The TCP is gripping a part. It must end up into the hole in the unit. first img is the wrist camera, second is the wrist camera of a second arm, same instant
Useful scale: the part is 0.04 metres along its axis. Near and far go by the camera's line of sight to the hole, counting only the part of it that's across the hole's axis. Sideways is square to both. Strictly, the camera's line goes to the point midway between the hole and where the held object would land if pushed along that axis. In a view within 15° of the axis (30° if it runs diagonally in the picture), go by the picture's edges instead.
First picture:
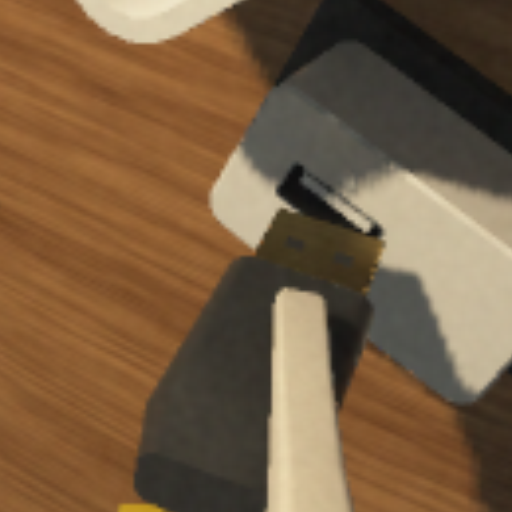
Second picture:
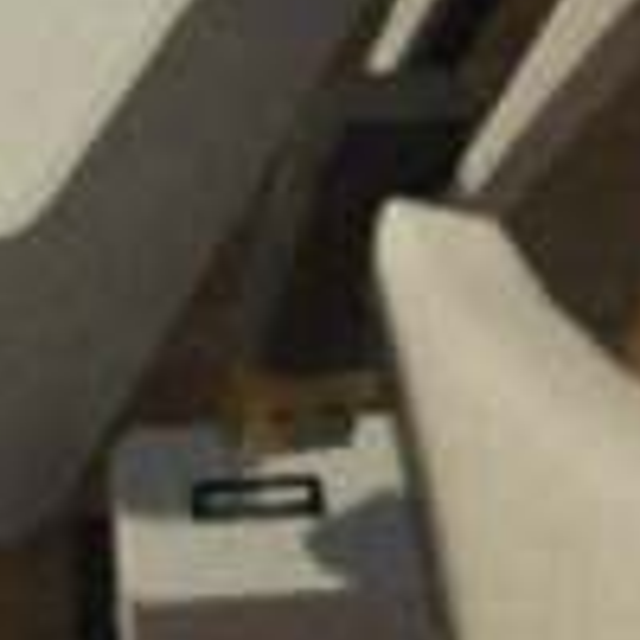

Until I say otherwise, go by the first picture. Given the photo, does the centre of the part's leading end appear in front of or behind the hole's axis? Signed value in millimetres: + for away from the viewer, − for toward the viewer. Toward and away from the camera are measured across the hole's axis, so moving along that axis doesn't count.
-2.0

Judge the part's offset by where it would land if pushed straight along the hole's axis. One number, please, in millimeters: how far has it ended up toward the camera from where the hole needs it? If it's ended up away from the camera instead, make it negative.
+2.0 mm

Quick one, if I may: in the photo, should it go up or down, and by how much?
Up, 2.2 mm

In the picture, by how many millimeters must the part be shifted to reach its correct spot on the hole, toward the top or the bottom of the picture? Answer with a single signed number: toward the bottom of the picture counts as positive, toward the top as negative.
-2.2 mm

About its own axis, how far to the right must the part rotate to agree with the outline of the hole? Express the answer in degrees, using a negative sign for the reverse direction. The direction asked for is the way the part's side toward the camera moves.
15

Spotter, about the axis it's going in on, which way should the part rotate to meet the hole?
Clockwise

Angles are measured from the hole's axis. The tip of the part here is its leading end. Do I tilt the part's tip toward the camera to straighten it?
Yes.
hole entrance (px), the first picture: [329, 211]
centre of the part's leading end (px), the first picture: [328, 239]
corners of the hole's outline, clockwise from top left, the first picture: [295, 162], [383, 230], [362, 259], [276, 192]
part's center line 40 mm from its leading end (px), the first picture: [203, 497]
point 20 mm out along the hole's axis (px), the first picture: [241, 292]
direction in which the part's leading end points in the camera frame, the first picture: [0.28, -0.36, 0.89]
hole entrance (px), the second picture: [257, 498]
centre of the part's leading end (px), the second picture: [284, 439]
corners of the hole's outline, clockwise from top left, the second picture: [188, 483], [319, 474], [326, 514], [193, 523]
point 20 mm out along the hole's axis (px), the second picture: [264, 348]
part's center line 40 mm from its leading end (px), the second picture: [403, 95]
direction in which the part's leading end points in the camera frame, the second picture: [-0.21, 0.69, 0.69]
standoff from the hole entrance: 6.4 mm
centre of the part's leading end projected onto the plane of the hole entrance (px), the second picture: [281, 484]
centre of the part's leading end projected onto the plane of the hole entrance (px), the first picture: [352, 215]
